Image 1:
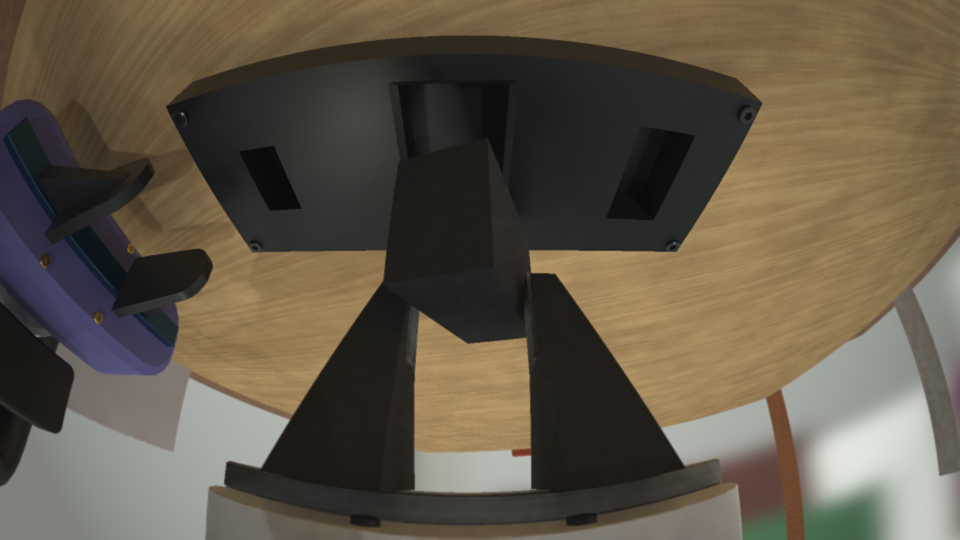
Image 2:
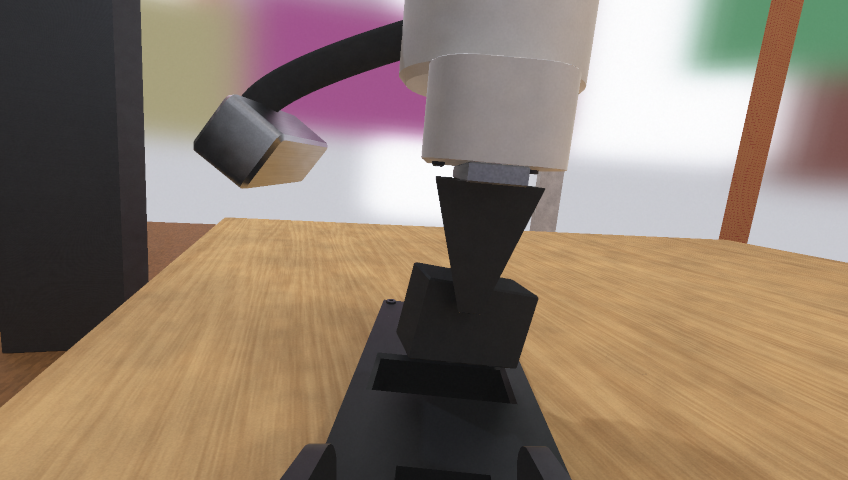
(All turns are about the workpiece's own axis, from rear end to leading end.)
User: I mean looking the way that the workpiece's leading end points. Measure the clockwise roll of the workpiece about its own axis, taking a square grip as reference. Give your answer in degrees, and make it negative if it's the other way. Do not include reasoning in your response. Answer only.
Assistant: -18
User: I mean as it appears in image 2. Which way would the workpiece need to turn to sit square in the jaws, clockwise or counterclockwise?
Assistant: clockwise
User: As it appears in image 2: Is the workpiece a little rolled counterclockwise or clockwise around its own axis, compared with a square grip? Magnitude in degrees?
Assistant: counterclockwise, 18°
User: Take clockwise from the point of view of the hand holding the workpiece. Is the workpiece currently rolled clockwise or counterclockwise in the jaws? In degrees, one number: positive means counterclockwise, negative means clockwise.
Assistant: +18
